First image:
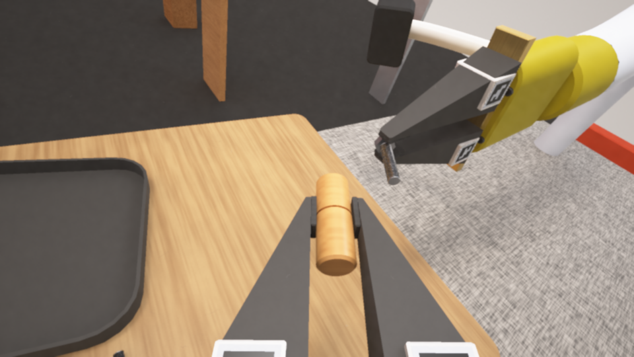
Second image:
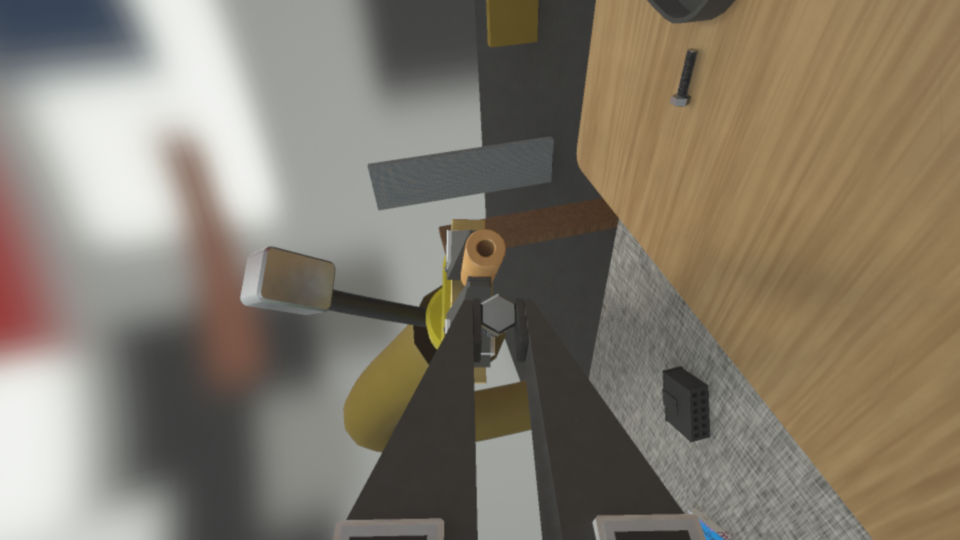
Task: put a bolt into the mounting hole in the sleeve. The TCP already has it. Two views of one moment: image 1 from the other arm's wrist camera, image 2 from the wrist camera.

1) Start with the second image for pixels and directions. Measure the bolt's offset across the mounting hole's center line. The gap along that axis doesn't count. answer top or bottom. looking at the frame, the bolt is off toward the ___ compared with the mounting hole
bottom
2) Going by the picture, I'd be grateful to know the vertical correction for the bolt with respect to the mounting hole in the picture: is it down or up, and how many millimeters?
Up, 28.8 mm
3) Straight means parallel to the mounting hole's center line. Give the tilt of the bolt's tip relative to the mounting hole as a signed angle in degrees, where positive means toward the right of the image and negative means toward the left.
+2.4°
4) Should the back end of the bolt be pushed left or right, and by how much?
Right, 2.4°
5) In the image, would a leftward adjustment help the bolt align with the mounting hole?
Yes
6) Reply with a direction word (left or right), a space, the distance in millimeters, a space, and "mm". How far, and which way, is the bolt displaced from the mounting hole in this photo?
right 1.2 mm
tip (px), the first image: [394, 181]
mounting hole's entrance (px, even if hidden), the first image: [332, 184]
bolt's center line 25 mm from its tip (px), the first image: [385, 146]
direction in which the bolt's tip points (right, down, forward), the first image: [0.00, 0.73, -0.68]
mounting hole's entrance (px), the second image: [485, 247]
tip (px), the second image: [491, 328]
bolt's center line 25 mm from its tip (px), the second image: [497, 315]
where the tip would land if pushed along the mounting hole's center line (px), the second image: [489, 329]
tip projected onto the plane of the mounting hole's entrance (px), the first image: [395, 187]
